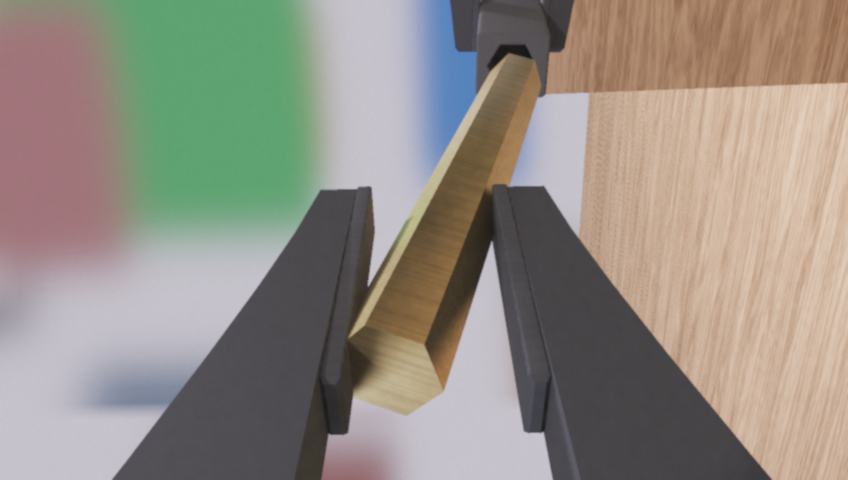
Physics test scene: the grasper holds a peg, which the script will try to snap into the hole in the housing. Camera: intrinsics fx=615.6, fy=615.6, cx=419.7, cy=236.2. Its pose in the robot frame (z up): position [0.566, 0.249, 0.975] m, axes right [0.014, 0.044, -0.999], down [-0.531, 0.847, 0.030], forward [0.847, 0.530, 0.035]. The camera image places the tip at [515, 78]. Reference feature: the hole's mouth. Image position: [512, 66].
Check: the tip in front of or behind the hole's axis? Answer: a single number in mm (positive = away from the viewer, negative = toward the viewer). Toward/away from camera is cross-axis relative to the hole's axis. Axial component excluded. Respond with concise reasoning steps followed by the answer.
Tip at [515, 78], hole at [512, 66]
Gap along the axis ≈ 18.3 mm
Pushed straight in, it lands at [513, 52]
Its miss has a component of 14.0 px toward the viewer
Scale that way ≈ 4.62 px/mm
Offset = 14.0 / 4.62 = 3.0 mm
So: -3.0

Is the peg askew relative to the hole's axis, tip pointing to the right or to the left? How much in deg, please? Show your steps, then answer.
Tip at [515, 78]
50 mm back along its center line: [461, 202]
If it were straight, that would be at [526, 209]
The difference has a component of 64.2 px to the left
At about 8.25 px/mm, that's 64.2 / 8.25 = 7.8 mm
Its tail end leans asin(7.8 / 50) = 9° that way, so its tip points to the right
So: 9° right

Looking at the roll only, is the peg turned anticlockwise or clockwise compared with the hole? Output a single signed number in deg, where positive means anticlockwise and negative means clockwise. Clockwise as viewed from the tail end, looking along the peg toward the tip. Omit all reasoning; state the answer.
-12

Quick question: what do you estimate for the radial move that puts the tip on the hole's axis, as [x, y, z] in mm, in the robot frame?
[0.0, 3.1, 0.2]

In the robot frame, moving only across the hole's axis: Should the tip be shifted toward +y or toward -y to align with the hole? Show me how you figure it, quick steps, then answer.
Move to the right ≈ -0.6 mm, along [-0.09, -0.11, -0.99]
Move away from the viewer ≈ 3.0 mm, along [-0.01, 0.99, -0.11]
y: -0.6 × -0.11 + 3.0 × 0.99 = 3.0 mm
So: +y

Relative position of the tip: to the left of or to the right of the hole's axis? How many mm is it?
0.6 mm right

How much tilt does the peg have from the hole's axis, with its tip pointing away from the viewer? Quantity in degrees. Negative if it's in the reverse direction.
2

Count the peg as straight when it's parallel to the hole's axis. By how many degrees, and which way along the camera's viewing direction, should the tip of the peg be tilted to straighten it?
2° toward the camera

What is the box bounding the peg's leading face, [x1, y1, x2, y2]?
[491, 54, 540, 102]

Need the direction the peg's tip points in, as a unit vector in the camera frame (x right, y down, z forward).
[0.26, -0.51, 0.82]
